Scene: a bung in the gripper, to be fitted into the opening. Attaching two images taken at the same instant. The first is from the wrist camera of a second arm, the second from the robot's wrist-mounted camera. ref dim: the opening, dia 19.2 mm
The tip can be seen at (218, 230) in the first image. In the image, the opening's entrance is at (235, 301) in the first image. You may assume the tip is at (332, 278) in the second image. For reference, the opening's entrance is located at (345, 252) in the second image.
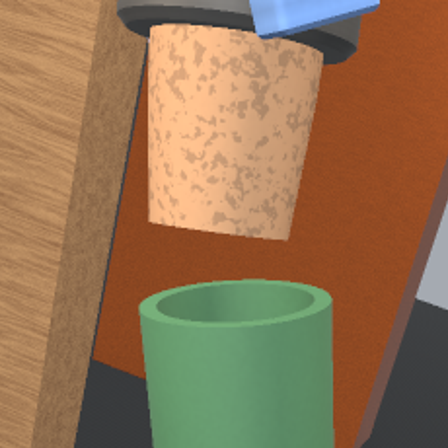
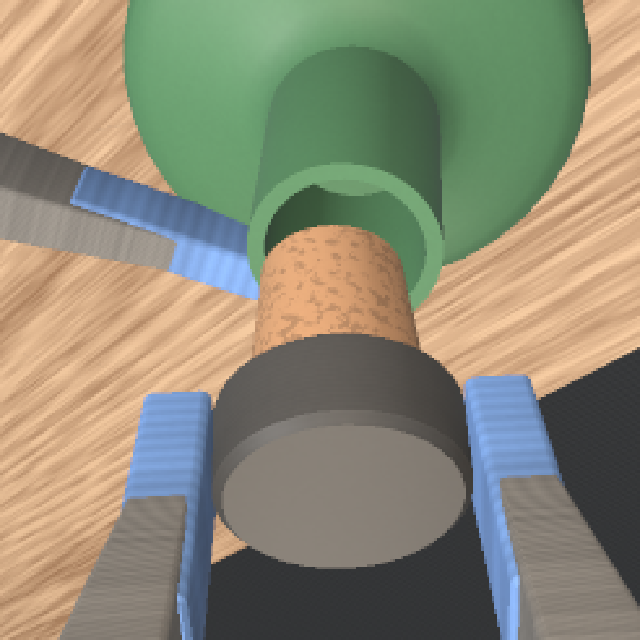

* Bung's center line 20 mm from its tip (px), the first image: (237, 38)
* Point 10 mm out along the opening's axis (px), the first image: (230, 215)
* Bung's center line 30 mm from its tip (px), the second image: (343, 493)
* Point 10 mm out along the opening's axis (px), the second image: (341, 299)
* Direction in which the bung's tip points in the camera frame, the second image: [-0.07, -0.80, 0.59]
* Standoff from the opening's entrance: 8.6 mm
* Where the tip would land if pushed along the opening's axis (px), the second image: (335, 237)
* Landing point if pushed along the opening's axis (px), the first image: (223, 305)
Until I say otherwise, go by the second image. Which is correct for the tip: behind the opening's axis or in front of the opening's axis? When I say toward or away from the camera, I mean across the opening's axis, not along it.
In front
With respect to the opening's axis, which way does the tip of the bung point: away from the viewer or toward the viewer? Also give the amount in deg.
Toward, 12 degrees
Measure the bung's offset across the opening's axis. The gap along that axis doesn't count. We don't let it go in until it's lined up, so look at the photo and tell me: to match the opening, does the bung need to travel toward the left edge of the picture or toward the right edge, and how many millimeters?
Toward the right edge, 1.3 mm
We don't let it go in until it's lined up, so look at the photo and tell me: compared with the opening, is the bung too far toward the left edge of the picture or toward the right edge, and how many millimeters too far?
Toward the left edge, 1.3 mm
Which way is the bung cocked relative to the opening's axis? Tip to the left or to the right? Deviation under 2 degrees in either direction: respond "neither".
Left
